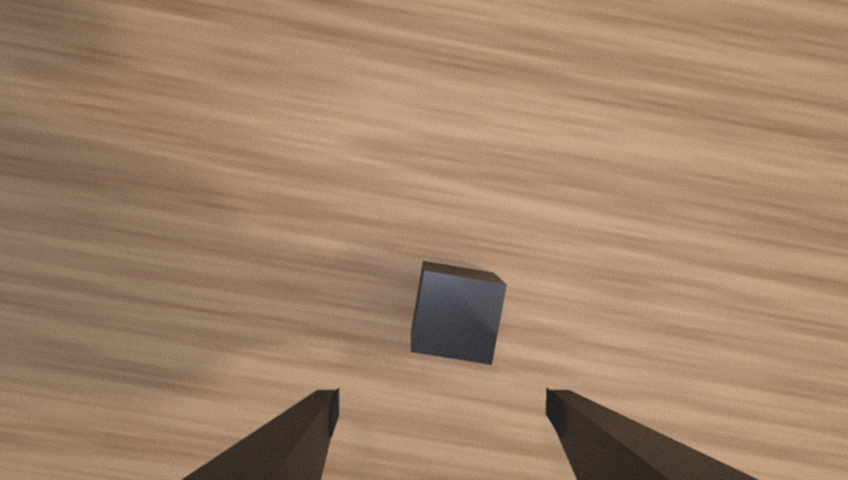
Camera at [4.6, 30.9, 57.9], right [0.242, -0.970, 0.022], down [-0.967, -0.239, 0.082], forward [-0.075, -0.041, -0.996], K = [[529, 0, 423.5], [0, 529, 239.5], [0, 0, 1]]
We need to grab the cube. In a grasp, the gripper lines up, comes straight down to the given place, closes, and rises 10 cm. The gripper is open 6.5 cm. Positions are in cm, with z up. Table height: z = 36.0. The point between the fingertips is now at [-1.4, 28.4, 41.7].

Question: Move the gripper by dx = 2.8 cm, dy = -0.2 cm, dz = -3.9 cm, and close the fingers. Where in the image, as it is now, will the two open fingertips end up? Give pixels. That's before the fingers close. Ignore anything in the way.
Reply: [376, 294] and [545, 294]

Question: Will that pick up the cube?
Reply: Yes.
